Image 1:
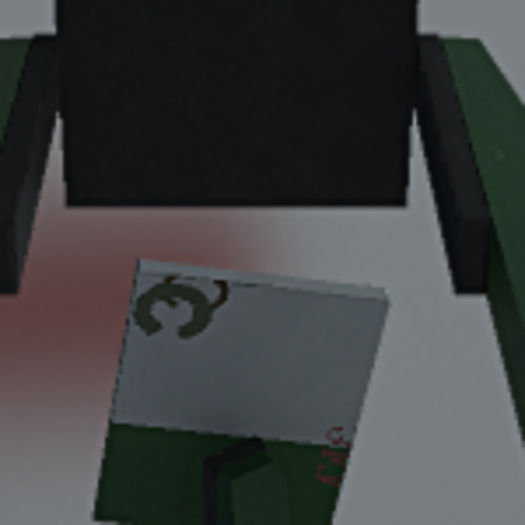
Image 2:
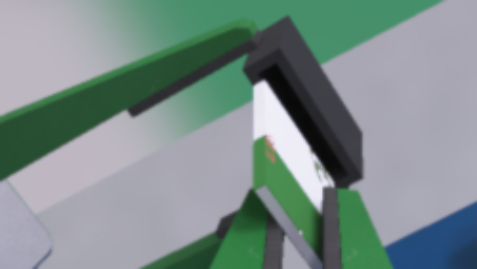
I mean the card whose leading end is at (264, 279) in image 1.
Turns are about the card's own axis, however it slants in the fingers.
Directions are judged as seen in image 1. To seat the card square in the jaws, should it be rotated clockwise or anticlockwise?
Anticlockwise

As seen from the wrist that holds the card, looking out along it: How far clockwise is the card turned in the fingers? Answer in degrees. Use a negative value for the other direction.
-30.8

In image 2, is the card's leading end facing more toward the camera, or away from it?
Away

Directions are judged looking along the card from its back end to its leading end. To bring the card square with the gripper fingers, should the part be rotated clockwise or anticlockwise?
Clockwise
